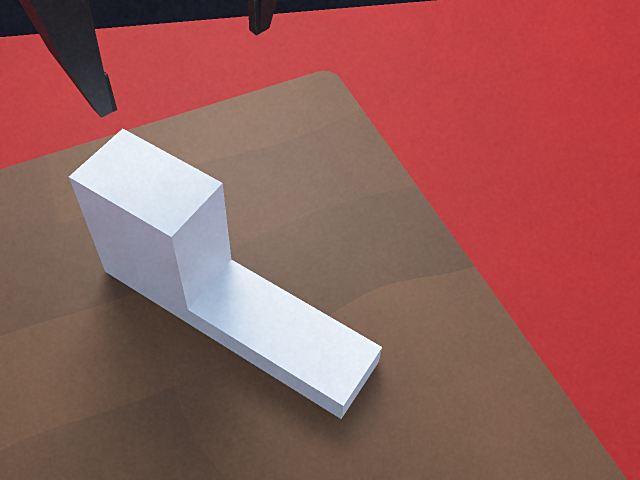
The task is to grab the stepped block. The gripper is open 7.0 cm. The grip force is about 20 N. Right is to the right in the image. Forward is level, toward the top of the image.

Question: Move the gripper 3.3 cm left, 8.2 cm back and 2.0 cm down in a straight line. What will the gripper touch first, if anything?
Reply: Nothing
